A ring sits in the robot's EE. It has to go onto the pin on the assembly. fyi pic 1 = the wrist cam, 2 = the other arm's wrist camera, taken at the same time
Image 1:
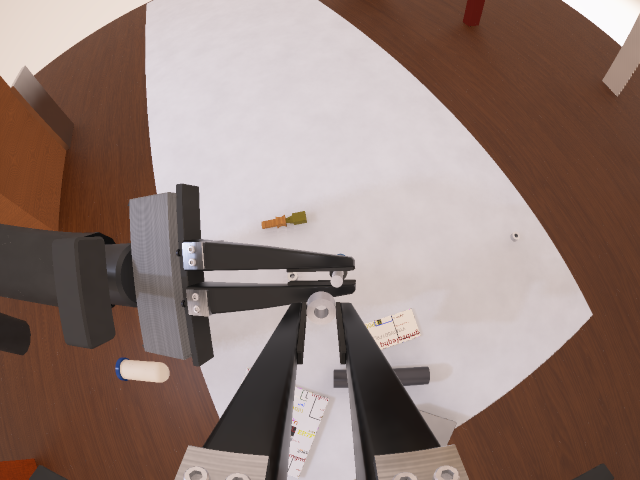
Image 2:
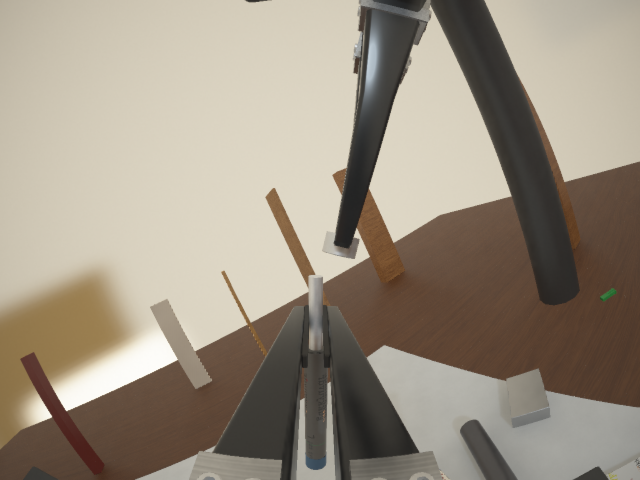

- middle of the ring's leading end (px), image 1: [321, 303]
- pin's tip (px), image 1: [336, 281]
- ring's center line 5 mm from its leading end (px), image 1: [321, 308]
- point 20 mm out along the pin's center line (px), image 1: [335, 289]
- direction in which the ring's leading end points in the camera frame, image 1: [0.01, -0.25, 0.97]
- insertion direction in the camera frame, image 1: [0.10, -0.02, 1.00]
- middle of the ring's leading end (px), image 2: [338, 255]
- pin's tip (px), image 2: [315, 276]
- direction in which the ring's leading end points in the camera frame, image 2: [-0.24, 0.97, 0.01]
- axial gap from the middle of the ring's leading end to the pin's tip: 10.0 mm
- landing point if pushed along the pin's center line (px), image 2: [338, 280]
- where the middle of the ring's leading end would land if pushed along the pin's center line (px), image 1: [322, 299]
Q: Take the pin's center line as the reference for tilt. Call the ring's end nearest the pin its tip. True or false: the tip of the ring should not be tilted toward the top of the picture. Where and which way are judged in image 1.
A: True
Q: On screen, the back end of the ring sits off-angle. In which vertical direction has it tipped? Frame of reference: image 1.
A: Down
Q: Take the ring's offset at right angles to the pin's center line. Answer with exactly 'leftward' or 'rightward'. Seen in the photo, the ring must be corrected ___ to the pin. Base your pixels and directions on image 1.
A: rightward
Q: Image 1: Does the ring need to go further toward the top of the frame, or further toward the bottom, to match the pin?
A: Further toward the top
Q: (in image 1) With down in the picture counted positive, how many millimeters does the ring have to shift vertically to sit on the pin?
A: -9.2 mm
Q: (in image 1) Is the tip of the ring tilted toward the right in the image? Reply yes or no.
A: no
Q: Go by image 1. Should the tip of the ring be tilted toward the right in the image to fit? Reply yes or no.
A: yes
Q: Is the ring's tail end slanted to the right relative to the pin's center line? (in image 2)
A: yes
